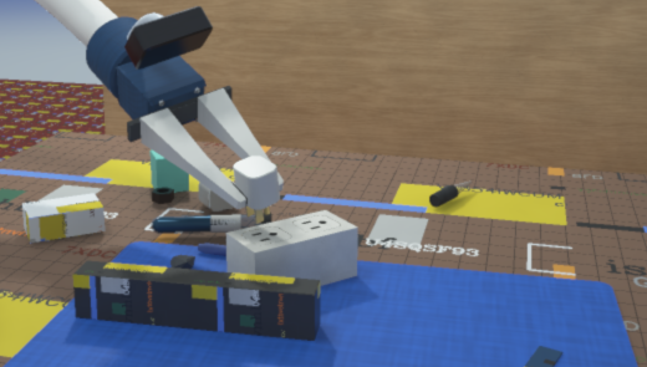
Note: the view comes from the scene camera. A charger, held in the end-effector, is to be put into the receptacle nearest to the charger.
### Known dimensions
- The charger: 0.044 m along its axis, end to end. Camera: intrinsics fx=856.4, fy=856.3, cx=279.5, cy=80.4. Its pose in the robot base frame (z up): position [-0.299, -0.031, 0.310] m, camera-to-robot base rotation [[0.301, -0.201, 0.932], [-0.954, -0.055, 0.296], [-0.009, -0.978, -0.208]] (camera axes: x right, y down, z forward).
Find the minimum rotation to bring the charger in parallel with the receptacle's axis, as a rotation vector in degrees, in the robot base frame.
[1, 12, 0]

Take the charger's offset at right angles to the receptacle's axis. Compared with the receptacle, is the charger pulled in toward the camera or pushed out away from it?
Pushed out

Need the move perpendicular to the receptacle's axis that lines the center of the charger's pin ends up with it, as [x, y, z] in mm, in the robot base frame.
[-5.9, -6.6, 0.0]

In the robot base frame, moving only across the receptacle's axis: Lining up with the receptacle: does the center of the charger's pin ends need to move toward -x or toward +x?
-x

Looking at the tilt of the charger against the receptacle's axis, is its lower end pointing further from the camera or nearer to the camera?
further

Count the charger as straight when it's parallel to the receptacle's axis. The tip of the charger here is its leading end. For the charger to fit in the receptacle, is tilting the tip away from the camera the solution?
No

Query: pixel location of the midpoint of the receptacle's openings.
(266, 235)

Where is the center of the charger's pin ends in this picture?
(260, 216)

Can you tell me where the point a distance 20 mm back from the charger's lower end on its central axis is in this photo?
(258, 193)

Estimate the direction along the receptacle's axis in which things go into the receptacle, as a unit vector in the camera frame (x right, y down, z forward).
[0.01, 0.98, 0.21]

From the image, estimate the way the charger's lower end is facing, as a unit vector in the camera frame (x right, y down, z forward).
[0.10, 0.91, 0.39]

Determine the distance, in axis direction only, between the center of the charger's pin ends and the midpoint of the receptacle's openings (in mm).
13

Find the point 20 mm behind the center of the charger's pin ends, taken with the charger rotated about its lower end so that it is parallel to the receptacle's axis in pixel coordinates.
(260, 191)

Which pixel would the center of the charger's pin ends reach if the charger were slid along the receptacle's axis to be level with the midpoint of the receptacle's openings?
(261, 231)
